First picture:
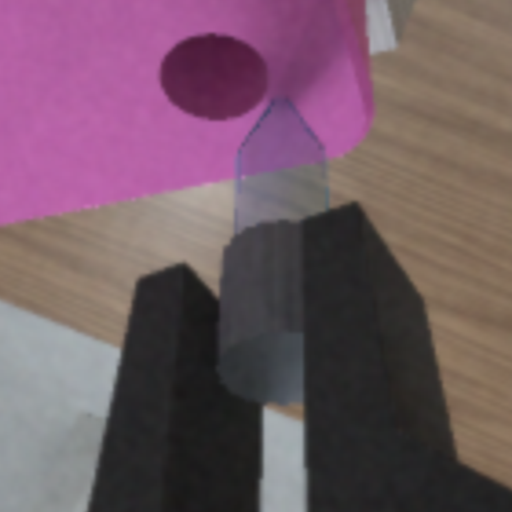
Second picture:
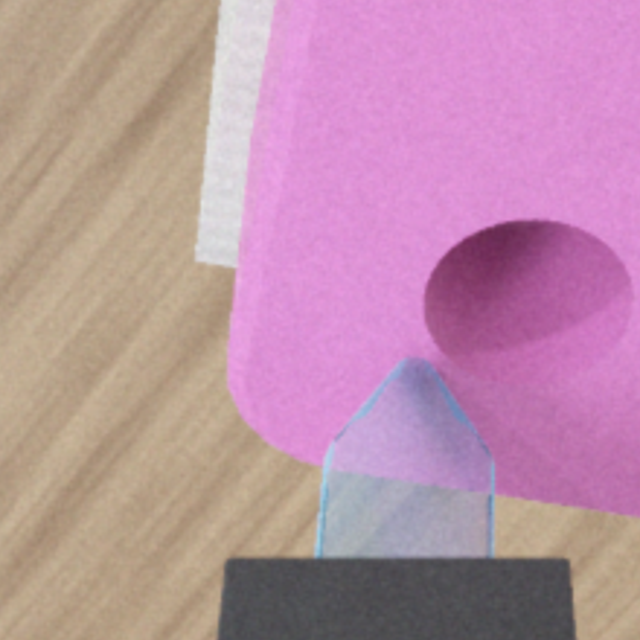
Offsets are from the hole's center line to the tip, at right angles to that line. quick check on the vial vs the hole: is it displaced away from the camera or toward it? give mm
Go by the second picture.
away from the camera, 4.7 mm
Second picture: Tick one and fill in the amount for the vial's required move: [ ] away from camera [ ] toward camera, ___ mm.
Toward camera, 4.7 mm
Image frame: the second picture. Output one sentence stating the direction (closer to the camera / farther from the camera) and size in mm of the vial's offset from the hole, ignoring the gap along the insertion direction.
The vial is 4.7 mm farther from the camera.
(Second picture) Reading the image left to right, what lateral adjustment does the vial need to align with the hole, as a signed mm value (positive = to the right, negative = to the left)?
+6.9 mm
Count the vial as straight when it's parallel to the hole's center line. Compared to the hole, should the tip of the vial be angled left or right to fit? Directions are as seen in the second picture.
Left.
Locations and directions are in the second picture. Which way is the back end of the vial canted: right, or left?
It's canted left.
